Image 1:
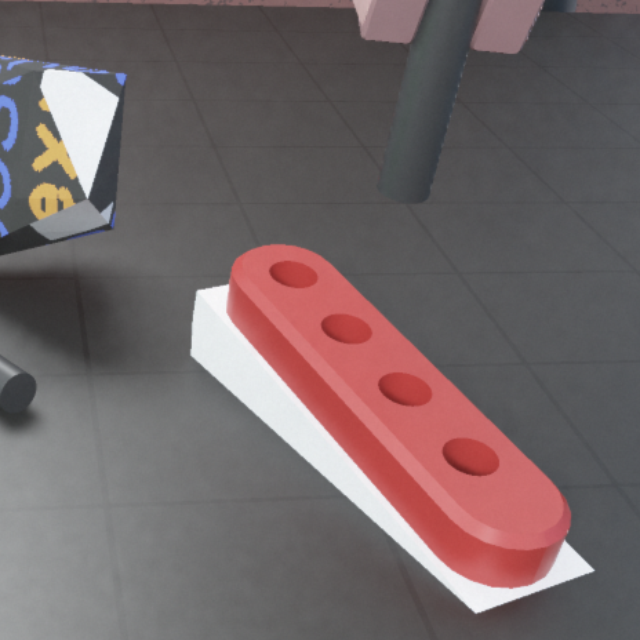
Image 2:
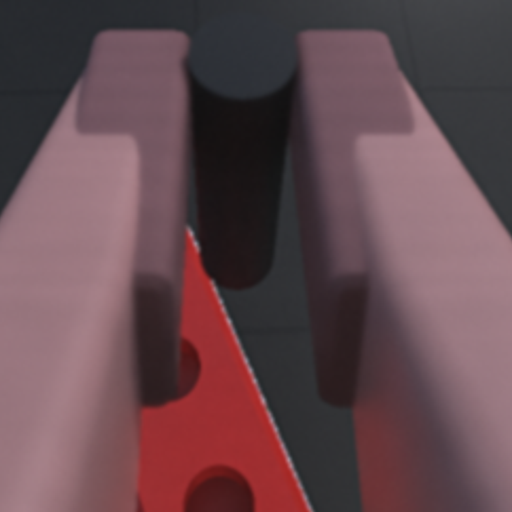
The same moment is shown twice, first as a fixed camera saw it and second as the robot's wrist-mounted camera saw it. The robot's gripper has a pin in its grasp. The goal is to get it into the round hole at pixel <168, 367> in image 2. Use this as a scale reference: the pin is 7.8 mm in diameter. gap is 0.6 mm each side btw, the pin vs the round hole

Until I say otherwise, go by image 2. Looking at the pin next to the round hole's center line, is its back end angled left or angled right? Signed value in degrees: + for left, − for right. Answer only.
0

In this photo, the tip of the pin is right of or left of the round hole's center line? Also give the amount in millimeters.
9 mm right

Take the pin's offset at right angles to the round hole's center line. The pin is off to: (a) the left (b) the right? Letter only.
b
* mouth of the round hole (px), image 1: [405, 389]
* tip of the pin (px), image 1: [403, 190]
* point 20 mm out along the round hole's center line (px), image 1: [434, 288]
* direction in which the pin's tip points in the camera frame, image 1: [-0.13, 0.78, 0.61]
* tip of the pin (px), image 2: [236, 253]
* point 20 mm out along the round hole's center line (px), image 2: [159, 315]
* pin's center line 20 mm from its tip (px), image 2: [239, 154]
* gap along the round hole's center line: 37 mm
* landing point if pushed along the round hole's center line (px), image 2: [233, 364]
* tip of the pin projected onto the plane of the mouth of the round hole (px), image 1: [352, 387]
